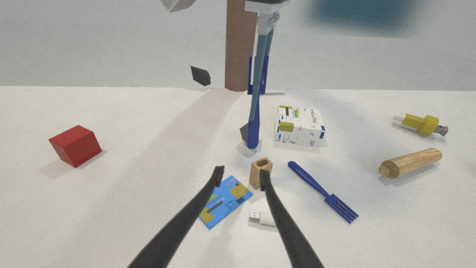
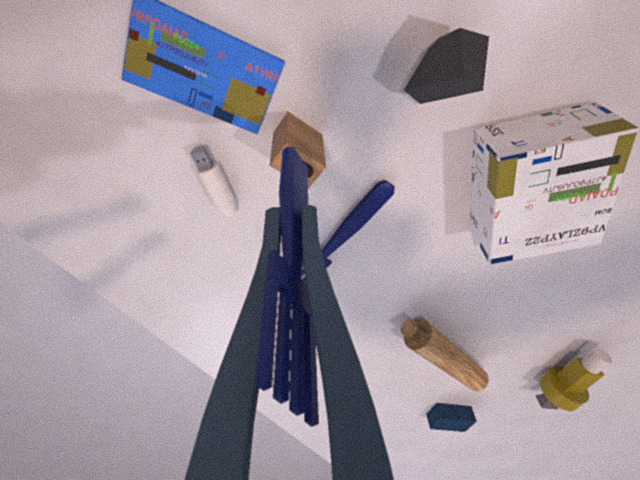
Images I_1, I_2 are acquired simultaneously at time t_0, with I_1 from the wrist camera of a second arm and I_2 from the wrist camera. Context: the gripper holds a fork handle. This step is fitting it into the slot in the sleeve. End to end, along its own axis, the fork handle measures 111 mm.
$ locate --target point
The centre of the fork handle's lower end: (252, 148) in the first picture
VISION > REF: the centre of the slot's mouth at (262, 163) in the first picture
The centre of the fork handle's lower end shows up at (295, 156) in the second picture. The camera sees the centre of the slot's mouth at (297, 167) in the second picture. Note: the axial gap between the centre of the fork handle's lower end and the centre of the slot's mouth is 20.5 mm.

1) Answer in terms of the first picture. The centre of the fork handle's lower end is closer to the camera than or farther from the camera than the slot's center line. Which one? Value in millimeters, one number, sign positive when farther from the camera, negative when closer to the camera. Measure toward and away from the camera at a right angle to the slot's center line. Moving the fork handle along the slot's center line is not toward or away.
2

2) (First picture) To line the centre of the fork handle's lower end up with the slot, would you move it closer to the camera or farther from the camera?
closer

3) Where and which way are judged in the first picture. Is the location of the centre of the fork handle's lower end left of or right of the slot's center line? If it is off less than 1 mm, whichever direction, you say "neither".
left

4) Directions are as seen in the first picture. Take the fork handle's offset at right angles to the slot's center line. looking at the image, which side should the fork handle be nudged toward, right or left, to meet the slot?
right

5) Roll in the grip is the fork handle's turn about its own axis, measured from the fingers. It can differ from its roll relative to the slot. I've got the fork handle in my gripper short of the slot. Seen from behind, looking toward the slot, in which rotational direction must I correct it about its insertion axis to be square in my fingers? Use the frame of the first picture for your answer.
Clockwise

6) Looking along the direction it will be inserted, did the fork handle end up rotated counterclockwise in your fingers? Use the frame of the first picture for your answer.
Yes

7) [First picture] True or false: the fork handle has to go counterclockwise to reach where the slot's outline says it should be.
True.

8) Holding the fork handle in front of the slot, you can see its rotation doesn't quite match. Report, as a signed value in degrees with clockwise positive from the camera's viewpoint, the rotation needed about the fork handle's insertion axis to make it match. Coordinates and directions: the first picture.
-22 degrees
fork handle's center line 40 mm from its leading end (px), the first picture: (254, 121)
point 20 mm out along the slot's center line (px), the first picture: (264, 151)
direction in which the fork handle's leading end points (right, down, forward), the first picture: [-0.02, 0.80, 0.60]
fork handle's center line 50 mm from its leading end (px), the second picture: (293, 223)
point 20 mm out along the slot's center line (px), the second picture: (298, 188)
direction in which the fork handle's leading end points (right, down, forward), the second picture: [-0.04, -0.60, 0.80]
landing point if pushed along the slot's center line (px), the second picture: (295, 136)
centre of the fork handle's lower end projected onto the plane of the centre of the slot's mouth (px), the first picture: (250, 159)

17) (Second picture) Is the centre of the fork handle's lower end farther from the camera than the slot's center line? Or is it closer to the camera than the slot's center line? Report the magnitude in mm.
closer, 16 mm

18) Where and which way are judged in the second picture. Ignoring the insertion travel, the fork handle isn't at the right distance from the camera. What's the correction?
Move it farther from the camera.
